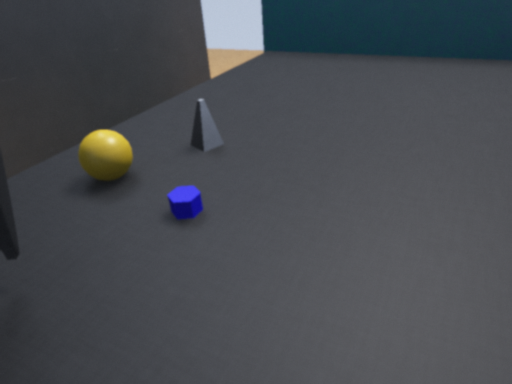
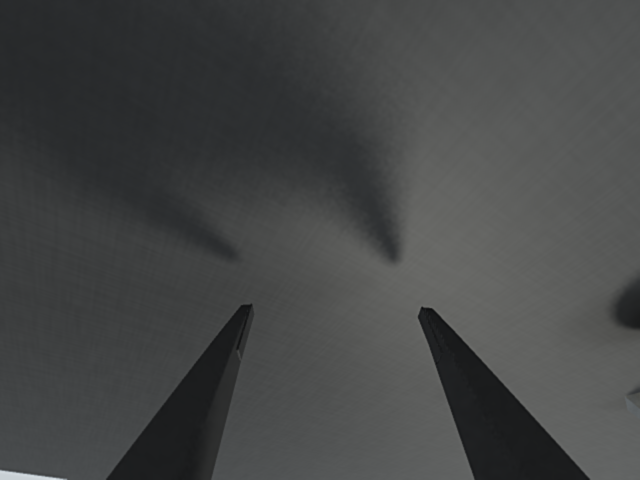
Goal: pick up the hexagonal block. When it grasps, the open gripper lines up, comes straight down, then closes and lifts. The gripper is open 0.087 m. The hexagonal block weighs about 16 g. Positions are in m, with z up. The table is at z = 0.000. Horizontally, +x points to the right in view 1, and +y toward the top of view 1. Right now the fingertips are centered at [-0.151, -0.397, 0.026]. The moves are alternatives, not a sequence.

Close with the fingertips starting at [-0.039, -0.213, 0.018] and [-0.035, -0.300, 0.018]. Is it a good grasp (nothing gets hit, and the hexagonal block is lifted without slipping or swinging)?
No

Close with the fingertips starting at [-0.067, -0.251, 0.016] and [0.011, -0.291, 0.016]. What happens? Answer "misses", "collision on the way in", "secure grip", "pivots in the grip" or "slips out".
slips out

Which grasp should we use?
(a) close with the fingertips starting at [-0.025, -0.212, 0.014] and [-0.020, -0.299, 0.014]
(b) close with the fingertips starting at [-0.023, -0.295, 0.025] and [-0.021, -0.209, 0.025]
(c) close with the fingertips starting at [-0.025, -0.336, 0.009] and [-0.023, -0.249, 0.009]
(a)

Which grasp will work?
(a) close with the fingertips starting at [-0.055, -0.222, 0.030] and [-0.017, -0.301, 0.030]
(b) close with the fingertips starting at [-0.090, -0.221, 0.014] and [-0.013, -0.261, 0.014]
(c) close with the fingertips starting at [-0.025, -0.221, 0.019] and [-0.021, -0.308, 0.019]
(c)

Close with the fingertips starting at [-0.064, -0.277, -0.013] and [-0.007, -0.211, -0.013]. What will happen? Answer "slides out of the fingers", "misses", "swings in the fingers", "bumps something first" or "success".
bumps something first

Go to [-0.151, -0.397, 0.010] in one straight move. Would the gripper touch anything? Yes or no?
No
